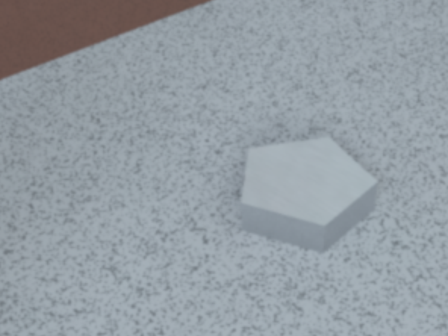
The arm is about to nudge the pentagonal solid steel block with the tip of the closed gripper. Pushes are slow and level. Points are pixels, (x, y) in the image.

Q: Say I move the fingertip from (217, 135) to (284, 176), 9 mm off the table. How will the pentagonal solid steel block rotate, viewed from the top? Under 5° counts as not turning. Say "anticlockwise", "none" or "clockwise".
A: none
